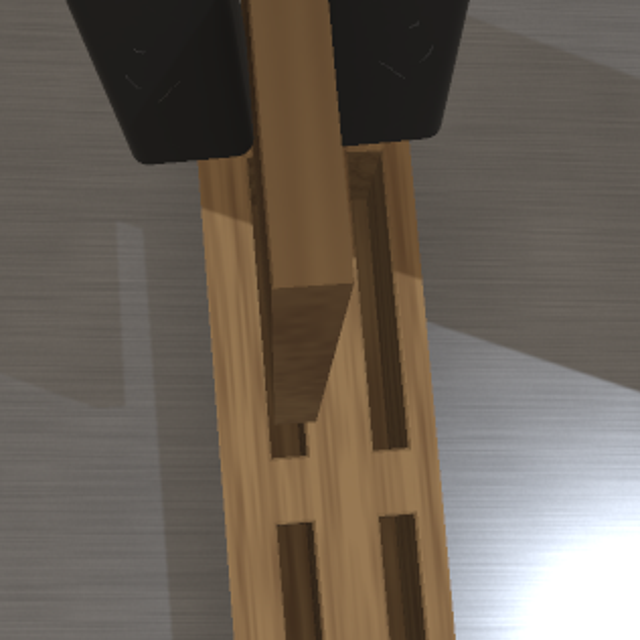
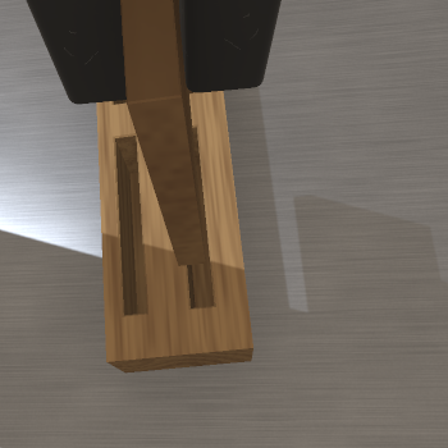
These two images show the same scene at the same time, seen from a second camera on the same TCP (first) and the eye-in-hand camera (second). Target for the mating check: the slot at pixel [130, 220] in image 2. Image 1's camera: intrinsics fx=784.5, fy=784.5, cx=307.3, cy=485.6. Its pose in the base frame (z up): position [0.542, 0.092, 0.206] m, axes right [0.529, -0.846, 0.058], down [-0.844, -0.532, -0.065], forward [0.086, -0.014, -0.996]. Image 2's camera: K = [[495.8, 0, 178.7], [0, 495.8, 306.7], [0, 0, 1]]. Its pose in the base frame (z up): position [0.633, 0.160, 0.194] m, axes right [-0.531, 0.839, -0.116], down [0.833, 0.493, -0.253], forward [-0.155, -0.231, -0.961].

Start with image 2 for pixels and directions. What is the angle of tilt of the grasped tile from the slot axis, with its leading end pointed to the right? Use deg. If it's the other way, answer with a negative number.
-1
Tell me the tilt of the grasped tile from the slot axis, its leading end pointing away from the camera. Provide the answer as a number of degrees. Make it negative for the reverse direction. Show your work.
Leading end at (181, 145)
30 mm back along its center line: (166, 55)
If it were straight, that would be at (162, 51)
The difference has a component of 4.6 px nearer to the camera
At about 4.56 px/mm, that's 4.6 / 4.56 = 1.0 mm
Its top leans asin(1.0 / 30) = 2° that way, so its leading end points further from the camera
So: +2
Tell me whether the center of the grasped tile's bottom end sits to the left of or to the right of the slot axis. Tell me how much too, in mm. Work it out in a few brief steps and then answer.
Leading end at (181, 145), slot at (130, 220)
Gap along the axis ≈ 37.7 mm
Pushed straight in, it lands at (194, 213)
Its miss has a component of 63.3 px to the right
Scale that way ≈ 3.18 px/mm
Offset = 63.3 / 3.18 = 19.9 mm
So: Right, 19.9 mm
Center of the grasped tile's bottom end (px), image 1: (279, 227)
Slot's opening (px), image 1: (377, 297)
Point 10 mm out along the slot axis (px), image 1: (385, 281)
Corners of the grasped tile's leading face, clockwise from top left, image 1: (243, 41), (283, 39), (316, 422), (274, 425)
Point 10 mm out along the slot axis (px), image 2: (122, 206)
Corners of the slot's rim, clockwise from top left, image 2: (114, 137), (135, 134), (146, 312), (123, 315)
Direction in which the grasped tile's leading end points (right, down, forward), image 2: [0.10, 0.23, 0.97]
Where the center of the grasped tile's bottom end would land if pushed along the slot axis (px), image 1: (275, 302)
